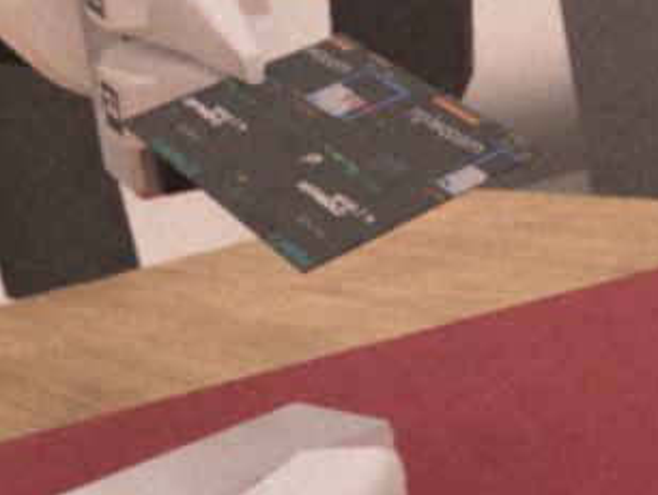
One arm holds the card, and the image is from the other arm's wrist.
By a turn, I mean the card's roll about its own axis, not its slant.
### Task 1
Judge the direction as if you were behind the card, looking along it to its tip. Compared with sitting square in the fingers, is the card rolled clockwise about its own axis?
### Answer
yes

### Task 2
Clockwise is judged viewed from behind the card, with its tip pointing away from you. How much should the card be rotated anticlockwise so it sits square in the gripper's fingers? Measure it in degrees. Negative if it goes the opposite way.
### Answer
13.6

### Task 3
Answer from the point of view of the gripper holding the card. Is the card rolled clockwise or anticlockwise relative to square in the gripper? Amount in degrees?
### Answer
clockwise, 13.6 deg

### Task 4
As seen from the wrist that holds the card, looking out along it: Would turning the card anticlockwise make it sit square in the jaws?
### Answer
yes

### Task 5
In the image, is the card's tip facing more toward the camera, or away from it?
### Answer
toward
